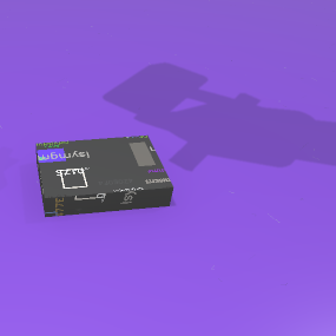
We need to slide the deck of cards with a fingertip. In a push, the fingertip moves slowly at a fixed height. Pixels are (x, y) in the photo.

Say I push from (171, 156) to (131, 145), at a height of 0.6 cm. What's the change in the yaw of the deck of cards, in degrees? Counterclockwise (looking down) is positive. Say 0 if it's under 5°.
17
